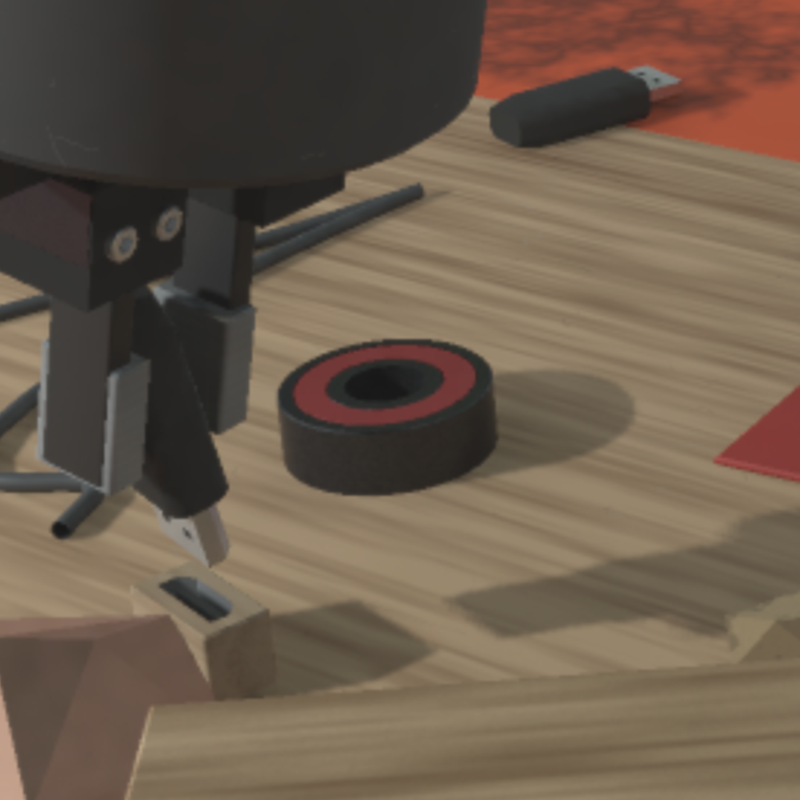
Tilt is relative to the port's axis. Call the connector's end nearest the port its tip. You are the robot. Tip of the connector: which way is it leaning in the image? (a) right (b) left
a

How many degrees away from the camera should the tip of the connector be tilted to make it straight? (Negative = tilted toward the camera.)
-5°

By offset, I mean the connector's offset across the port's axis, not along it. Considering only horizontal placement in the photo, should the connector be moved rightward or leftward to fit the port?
It should be moved leftward.

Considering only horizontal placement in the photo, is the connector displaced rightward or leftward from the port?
It's displaced rightward.
